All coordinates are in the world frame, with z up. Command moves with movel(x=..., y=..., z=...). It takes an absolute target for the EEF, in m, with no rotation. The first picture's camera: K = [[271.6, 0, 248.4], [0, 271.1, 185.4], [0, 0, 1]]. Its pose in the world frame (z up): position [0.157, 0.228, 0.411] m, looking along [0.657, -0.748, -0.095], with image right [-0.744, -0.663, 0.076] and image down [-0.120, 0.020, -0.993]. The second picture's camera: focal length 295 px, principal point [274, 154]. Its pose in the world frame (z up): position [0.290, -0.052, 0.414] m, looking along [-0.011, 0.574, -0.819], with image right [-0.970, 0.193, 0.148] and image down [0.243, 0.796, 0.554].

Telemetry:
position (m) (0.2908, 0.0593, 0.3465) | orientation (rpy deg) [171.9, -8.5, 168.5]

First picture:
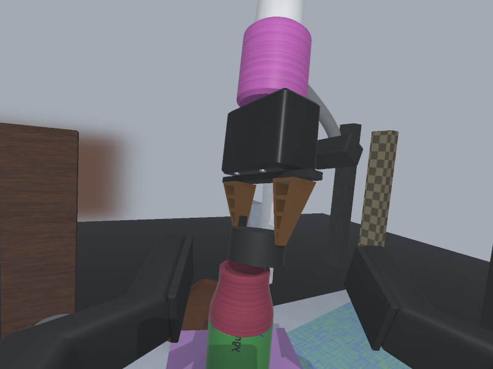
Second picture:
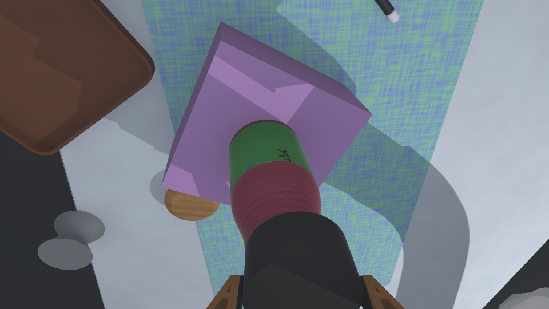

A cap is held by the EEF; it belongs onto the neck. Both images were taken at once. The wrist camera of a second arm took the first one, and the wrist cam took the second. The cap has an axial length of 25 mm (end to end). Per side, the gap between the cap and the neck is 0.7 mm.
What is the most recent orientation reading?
[171.9, -8.5, 168.5]
